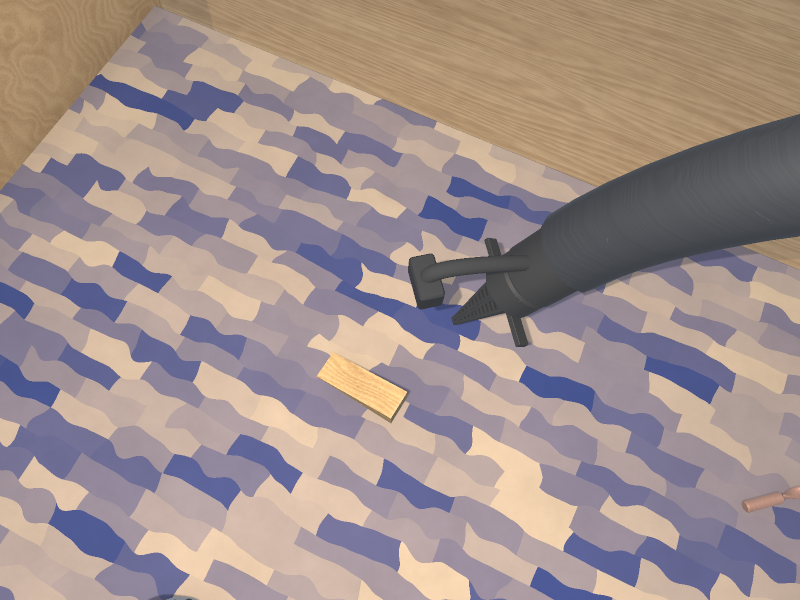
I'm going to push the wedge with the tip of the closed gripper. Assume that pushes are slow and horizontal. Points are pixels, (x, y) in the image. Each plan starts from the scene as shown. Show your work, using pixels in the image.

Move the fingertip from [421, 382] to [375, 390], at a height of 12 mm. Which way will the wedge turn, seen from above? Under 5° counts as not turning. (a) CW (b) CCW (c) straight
Center of mass: [371, 391]
Looking along the push, its line passes 1 mm right of the center of mass.
The fingertip meets that side 49° from head-on, so it slides along it, and the force ends up left of the center of mass.
That turns it clockwise.
Answer: a

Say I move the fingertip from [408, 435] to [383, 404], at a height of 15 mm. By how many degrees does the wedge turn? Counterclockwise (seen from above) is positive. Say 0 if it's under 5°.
Center of mass: [371, 391]
Looking along the push, its line passes 1 mm right of the center of mass.
That leaves almost no lever to turn it.
Answer: 0

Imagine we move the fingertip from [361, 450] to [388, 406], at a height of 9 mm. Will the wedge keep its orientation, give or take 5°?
Center of mass: [371, 391]
Looking along the push, its line passes 23 mm right of the center of mass.
Pushing on the right turns it counterclockwise.
Answer: No

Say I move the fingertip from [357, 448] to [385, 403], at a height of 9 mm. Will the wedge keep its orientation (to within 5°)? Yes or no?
Center of mass: [371, 391]
Looking along the push, its line passes 19 mm right of the center of mass.
Pushing on the right turns it counterclockwise.
Answer: No

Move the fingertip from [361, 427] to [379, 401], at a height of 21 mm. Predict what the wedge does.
Center of mass: [371, 391]
Looking along the push, its line passes 14 mm right of the center of mass.
Pushing on the right turns it counterclockwise.
Answer: It slides, and turns counterclockwise by about 20° (seen from above).

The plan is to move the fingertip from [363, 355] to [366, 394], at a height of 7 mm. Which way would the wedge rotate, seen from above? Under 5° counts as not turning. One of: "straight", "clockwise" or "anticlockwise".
Center of mass: [371, 391]
Looking along the push, its line passes 6 mm right of the center of mass.
Pushing on the right turns it counterclockwise.
Answer: anticlockwise
